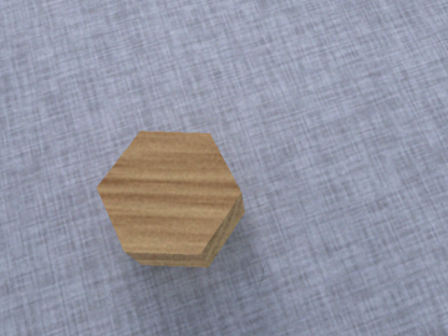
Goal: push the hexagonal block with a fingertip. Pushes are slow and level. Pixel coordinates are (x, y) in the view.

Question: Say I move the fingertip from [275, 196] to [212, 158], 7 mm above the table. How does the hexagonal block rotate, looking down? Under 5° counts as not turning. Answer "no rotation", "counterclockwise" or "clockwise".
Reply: counterclockwise
